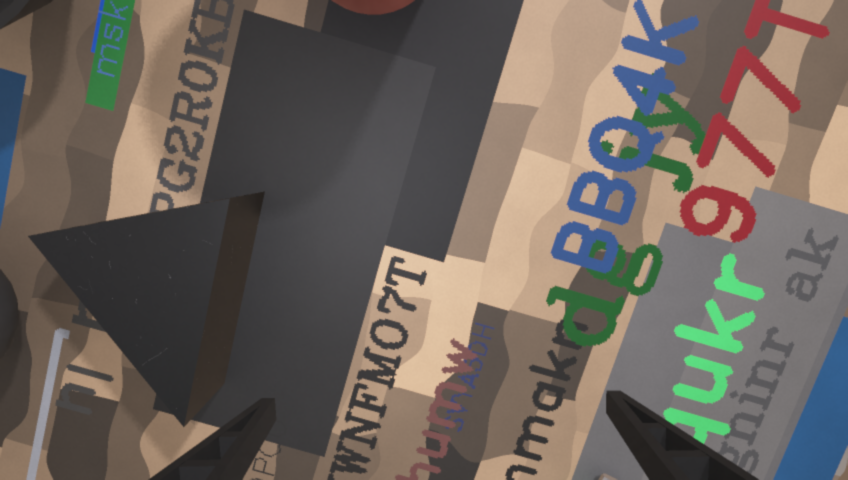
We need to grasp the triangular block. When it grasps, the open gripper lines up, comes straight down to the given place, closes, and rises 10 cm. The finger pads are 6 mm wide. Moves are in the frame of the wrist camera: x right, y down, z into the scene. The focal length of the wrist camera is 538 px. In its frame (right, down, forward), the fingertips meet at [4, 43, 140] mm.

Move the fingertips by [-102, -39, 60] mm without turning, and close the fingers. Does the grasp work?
Yes.

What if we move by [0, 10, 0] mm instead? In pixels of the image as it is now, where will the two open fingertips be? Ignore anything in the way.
[275, 445] and [606, 439]

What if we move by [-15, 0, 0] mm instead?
[219, 408] and [549, 401]

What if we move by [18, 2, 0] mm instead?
[345, 414] and [676, 407]

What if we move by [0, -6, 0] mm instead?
[275, 385] and [606, 377]
